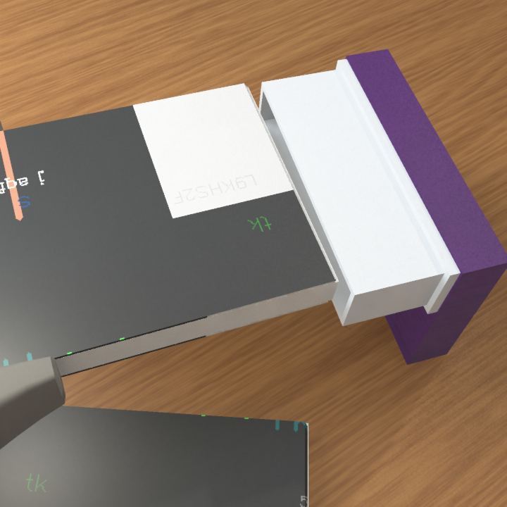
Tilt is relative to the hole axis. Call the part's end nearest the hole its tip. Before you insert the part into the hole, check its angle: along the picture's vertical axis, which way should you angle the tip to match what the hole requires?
Down

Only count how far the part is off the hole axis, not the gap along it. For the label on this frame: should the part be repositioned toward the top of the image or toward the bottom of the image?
Bottom

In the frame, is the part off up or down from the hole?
up
